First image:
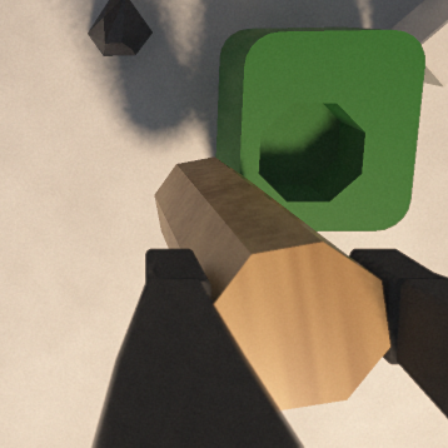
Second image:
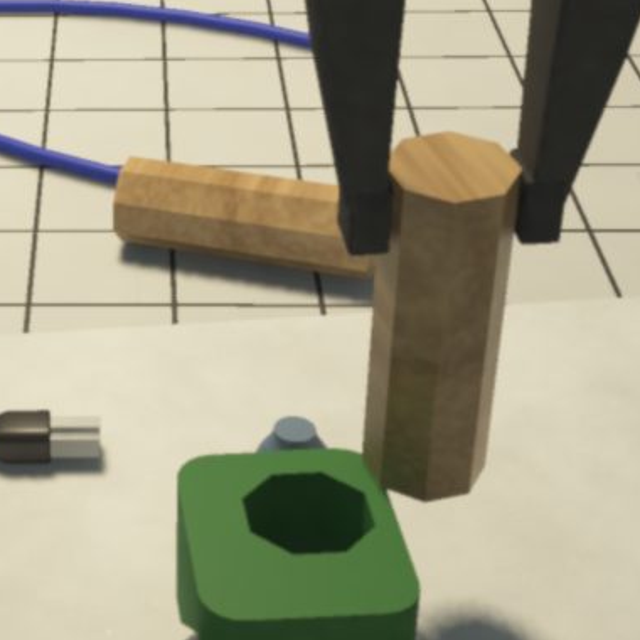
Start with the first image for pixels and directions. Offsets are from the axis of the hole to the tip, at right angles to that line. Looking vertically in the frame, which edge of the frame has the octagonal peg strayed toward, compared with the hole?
The bottom edge
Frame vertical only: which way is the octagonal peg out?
Toward the bottom
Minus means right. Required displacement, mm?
-32.7 mm
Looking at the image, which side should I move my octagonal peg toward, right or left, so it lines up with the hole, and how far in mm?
Right, 32.7 mm
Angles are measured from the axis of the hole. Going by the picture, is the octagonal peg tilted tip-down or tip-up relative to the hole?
tip-down
